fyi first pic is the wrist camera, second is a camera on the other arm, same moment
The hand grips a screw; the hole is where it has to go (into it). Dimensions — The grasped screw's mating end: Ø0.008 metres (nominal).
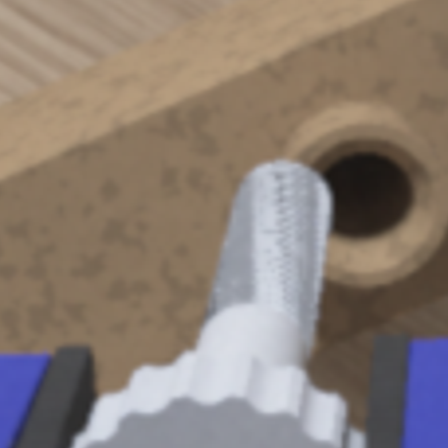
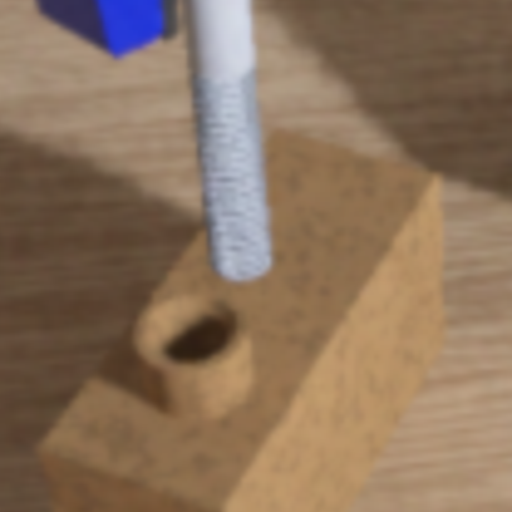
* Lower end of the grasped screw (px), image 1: [284, 205]
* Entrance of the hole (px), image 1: [365, 205]
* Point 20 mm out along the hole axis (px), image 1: [382, 267]
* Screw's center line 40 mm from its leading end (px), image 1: [238, 424]
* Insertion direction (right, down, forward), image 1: [-0.14, -0.24, 0.96]
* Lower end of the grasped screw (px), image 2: [240, 262]
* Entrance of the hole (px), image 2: [190, 328]
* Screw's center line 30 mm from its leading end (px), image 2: [220, 56]
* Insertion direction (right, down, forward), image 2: [0.01, 0.74, 0.68]
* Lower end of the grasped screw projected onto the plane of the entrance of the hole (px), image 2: [246, 310]
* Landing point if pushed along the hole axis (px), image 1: [280, 180]
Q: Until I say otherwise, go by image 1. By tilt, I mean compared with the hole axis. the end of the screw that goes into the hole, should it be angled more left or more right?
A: left
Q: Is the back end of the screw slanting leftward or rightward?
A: It slants leftward.
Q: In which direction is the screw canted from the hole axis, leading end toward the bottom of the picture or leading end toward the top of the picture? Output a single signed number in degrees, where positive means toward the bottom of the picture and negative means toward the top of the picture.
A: -7
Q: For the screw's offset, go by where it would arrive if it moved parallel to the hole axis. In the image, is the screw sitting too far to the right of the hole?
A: No
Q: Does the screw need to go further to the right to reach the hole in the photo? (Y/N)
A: Y
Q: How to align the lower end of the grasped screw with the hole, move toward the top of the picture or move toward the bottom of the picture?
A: Down
